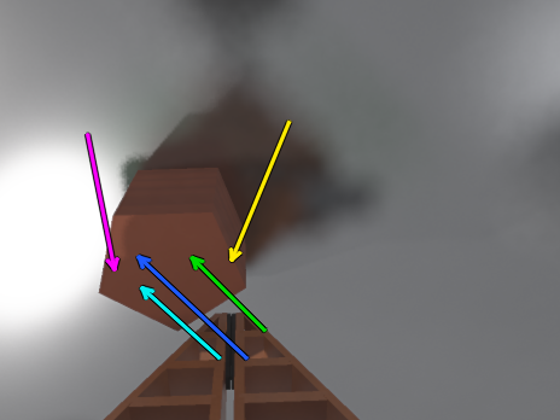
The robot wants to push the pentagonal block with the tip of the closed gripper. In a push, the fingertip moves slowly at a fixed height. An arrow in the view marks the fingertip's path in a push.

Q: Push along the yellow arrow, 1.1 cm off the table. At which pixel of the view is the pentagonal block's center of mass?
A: [177, 241]

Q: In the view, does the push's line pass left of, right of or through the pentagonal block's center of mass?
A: Right of it

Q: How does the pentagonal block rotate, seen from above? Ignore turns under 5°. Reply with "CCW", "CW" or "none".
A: CW
